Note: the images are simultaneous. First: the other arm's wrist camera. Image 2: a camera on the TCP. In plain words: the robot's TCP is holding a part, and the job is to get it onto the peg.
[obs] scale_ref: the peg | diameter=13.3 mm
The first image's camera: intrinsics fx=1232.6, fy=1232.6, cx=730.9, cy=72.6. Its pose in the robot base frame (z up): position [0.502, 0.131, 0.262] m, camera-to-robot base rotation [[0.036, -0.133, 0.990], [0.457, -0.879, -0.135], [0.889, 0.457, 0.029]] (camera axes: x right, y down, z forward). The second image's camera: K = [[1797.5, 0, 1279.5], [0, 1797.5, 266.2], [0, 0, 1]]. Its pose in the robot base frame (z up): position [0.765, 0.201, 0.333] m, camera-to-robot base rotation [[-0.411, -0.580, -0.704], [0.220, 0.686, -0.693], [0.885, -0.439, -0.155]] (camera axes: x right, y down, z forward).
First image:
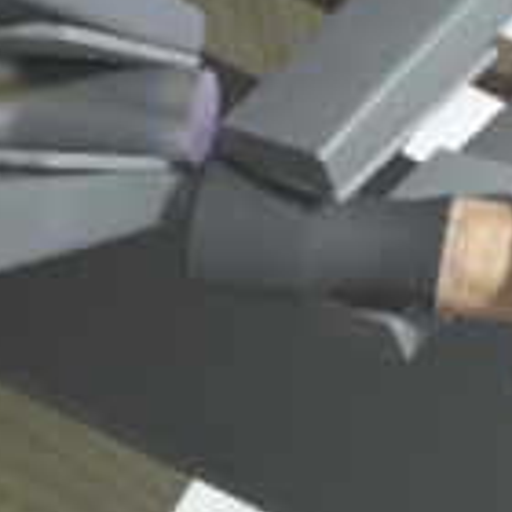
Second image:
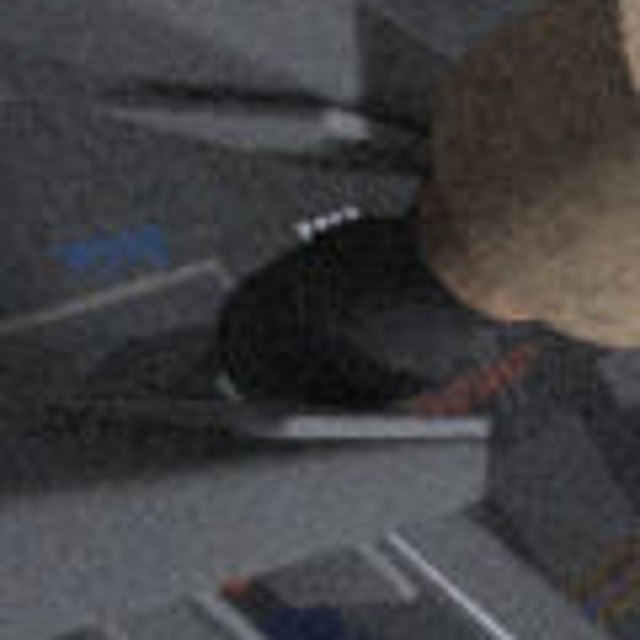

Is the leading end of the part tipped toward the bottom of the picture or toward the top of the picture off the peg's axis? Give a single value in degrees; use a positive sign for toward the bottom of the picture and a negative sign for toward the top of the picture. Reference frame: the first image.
-3
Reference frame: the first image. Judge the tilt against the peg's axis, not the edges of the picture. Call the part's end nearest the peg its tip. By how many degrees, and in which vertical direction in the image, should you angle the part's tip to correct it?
3° down
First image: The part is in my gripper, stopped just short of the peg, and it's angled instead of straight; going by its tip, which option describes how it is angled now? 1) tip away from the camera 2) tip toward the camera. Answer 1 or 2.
2
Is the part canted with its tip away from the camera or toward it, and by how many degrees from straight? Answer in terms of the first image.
Tip toward the camera, 3°
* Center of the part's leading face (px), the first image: (204, 220)
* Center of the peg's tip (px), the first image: (203, 116)
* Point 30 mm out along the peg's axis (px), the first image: (419, 138)
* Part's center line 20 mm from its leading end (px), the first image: (349, 240)
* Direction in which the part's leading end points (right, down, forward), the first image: [-0.97, -0.16, -0.19]
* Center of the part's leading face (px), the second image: (307, 349)
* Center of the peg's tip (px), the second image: (213, 460)
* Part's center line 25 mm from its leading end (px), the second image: (448, 267)
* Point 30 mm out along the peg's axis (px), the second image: (392, 388)
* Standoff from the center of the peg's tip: 1.7 mm
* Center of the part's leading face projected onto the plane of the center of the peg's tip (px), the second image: (297, 354)
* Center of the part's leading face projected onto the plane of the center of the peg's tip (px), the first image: (191, 219)
